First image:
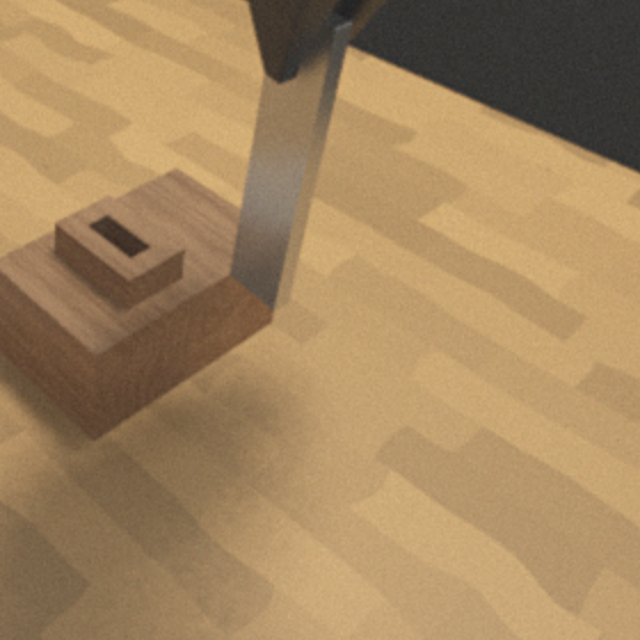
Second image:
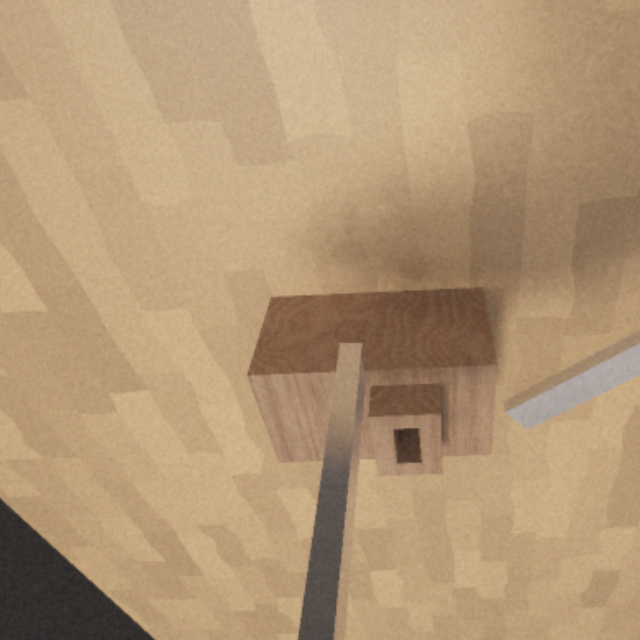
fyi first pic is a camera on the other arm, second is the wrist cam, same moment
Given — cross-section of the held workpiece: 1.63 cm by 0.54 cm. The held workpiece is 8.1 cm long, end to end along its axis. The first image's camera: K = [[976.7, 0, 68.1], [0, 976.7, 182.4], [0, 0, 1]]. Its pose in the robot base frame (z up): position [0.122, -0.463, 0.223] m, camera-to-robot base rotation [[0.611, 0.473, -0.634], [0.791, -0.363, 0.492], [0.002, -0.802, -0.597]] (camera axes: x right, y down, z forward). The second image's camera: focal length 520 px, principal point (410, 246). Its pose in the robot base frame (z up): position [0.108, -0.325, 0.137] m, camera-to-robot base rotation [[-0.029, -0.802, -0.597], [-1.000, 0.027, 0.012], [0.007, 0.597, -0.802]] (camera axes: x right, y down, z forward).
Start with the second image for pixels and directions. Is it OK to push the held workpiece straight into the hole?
Not yet. Swing the held workpiece's back end 2 deg away from the camera, pivoting on its leading end. Roll it 3 deg counterclockwise, as seen from its back end. Move the held workpiece 1.62 cm right and 4.02 cm away from the camera. Then guide it straight in.
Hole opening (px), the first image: (118, 235)
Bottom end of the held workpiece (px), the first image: (258, 288)
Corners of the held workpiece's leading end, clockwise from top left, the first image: (229, 275), (244, 267), (288, 303), (273, 311)
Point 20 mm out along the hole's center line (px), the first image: (121, 178)
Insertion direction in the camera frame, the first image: [0.00, 0.80, 0.60]
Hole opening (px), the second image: (407, 447)
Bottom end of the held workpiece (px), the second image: (353, 365)
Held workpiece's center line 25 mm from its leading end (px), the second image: (343, 453)
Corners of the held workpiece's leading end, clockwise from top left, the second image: (340, 342), (362, 342), (365, 386), (344, 386)
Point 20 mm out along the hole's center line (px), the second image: (408, 512)
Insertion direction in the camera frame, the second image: [-0.01, -0.60, 0.80]
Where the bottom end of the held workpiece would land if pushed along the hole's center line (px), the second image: (354, 357)
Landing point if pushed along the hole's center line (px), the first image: (257, 296)
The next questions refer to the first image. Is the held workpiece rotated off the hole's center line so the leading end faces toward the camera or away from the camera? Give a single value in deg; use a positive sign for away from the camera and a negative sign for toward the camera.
1
